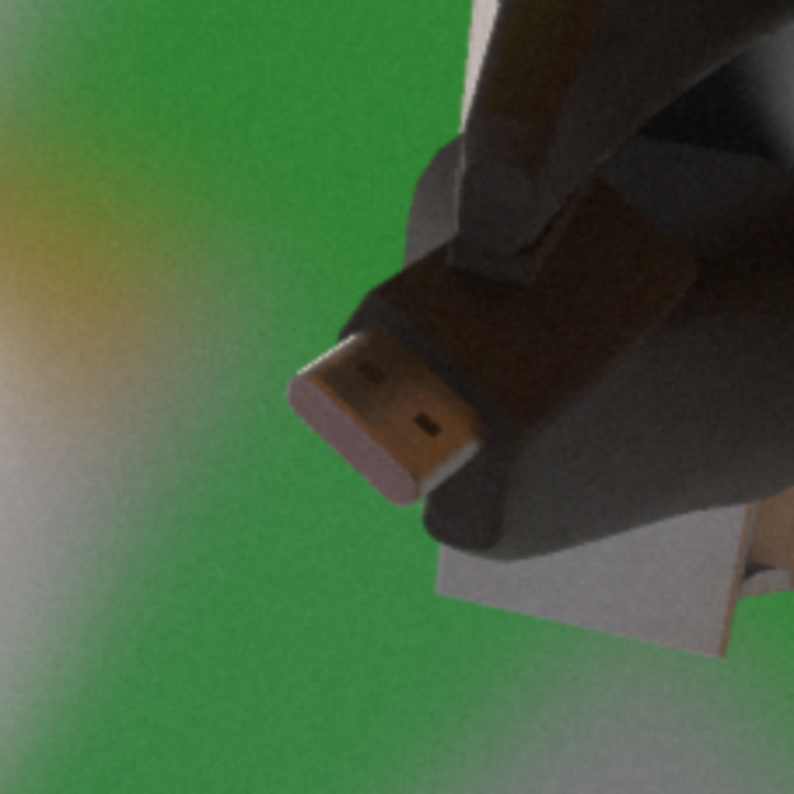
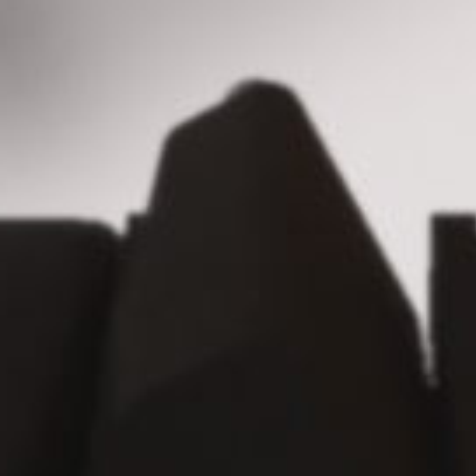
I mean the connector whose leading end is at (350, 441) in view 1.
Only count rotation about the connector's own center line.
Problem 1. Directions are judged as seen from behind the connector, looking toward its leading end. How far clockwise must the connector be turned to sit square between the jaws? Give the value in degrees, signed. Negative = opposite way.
28.3

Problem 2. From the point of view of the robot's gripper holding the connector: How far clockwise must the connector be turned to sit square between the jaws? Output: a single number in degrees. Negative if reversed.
28.3

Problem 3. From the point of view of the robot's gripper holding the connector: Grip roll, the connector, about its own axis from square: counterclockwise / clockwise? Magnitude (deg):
counterclockwise, 28.3 degrees
